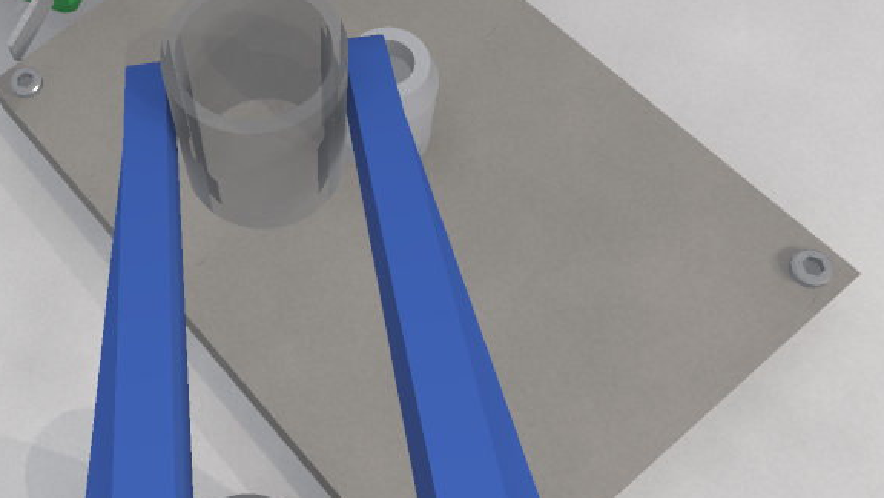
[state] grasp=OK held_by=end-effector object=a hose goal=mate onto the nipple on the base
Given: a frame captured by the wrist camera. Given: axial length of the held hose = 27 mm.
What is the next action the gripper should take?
Shift the hose 18 mm right and 30 mm to the far side. Then push it straight on.
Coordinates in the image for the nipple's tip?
(387, 62)
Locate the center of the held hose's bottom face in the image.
(264, 156)
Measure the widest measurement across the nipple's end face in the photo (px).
85 px
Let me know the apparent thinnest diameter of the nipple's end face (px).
71 px
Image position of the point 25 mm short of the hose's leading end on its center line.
(253, 59)
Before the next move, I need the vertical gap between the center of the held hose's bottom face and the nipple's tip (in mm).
26 mm
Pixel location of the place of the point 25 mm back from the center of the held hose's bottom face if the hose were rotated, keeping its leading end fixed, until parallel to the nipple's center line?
(254, 60)
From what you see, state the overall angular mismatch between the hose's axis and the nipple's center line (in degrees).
1°
